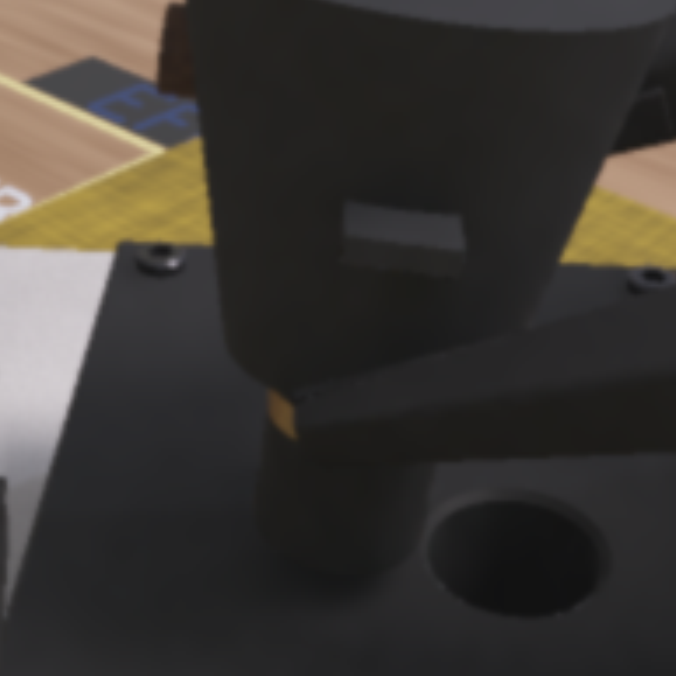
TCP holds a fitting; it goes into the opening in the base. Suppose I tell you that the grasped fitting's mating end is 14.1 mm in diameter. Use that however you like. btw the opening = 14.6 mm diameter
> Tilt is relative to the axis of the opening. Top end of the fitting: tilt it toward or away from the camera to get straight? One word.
toward
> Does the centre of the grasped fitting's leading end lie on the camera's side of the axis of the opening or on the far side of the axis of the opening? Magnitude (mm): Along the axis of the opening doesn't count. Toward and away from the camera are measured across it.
Camera's side, 2 mm
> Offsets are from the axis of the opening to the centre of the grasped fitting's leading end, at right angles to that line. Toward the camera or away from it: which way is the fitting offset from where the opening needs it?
Toward
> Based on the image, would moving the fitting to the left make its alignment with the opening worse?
Yes
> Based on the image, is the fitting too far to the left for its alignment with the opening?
Yes
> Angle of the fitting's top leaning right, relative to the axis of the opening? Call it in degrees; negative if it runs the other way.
5
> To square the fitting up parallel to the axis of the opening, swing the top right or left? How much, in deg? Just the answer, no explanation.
Left, 5 degrees
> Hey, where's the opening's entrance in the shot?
(514, 549)
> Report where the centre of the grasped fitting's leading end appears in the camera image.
(337, 526)
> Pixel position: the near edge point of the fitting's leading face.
(329, 572)
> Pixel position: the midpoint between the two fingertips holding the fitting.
(292, 306)
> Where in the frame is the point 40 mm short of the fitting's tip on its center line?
(411, 60)
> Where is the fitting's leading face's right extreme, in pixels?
(417, 539)
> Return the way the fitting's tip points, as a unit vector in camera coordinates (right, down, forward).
[-0.14, 0.91, 0.38]
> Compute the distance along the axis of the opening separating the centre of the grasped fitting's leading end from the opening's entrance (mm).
3 mm
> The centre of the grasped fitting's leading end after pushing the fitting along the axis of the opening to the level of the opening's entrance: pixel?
(336, 551)
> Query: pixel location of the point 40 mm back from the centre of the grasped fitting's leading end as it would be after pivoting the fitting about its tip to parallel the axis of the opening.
(360, 79)
